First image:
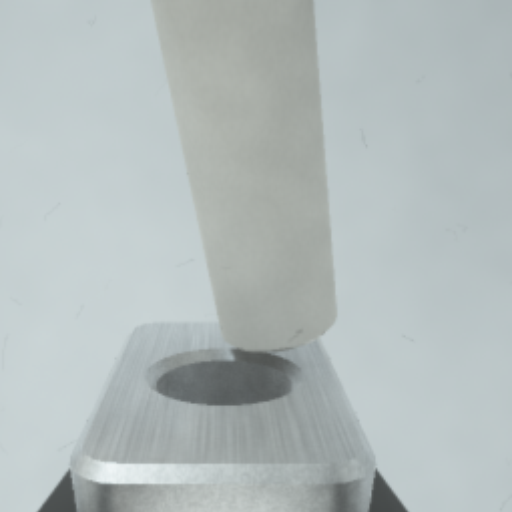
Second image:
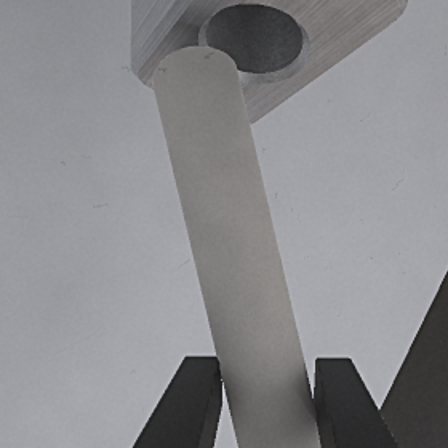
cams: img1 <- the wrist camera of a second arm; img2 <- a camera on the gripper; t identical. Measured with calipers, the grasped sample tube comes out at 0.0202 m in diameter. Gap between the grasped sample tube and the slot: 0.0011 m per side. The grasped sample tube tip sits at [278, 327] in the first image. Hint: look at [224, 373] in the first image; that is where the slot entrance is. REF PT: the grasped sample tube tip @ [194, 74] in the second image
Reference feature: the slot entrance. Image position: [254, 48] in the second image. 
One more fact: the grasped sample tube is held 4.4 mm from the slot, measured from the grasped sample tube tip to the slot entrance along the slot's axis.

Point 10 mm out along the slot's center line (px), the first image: [224, 311]
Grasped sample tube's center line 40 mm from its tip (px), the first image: [238, 47]
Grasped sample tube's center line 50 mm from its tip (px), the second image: [242, 281]
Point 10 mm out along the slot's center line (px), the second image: [254, 92]
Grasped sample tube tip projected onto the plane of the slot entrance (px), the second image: [194, 55]
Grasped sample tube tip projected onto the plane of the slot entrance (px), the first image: [277, 351]

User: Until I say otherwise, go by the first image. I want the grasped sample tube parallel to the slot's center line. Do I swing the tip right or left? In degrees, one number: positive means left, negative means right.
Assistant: 11

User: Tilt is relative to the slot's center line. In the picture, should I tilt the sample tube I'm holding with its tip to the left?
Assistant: Yes

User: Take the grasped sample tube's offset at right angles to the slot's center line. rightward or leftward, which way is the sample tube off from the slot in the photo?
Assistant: rightward

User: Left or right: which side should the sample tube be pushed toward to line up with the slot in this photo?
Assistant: left

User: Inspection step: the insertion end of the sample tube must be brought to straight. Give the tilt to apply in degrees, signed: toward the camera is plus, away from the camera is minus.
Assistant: 9°

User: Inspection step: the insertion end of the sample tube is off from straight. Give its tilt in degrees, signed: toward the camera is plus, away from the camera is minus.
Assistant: -9°

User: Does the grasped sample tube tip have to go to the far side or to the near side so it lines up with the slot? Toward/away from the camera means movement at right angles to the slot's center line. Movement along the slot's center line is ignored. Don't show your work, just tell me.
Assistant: Near side

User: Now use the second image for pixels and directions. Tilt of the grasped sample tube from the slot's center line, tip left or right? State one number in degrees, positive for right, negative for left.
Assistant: -14

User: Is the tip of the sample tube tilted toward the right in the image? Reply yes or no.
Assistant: no
